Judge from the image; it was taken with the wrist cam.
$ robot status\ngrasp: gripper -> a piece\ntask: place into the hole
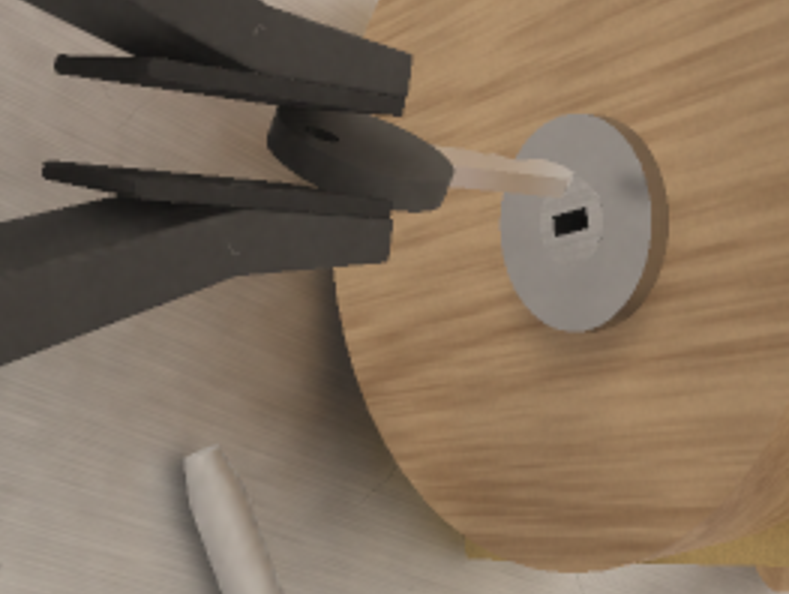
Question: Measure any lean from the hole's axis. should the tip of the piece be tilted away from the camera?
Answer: no

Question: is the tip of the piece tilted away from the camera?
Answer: yes

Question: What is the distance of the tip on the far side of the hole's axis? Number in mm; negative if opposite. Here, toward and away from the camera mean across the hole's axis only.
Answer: -4.8

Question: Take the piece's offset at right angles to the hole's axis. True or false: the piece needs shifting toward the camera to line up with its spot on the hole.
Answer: False

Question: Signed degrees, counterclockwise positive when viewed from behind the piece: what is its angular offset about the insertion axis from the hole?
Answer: -39

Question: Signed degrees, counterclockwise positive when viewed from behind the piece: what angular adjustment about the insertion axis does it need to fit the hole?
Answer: +39

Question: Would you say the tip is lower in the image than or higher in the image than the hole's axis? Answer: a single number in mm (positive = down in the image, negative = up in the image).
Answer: -5.8

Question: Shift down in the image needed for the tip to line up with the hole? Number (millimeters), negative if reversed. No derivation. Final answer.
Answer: 5.8

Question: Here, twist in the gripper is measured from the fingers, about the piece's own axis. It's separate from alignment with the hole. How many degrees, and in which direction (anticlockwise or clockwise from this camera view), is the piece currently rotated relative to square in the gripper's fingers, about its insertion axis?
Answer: 22°, clockwise

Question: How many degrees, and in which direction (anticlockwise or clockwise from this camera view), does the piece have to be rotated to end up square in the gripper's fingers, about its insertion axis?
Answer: 22°, anticlockwise

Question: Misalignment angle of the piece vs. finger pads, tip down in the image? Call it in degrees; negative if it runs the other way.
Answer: 0

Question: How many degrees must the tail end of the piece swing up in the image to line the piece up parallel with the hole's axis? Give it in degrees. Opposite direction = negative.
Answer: -2

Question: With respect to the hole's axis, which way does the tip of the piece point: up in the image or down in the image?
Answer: down
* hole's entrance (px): (570, 222)
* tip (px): (565, 179)
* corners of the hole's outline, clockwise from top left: (552, 216), (586, 206), (589, 228), (555, 237)
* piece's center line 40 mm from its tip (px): (318, 149)
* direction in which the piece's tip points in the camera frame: [0.72, 0.07, 0.69]

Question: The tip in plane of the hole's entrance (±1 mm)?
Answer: no
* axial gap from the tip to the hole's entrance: 5.9 mm
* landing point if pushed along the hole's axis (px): (596, 181)
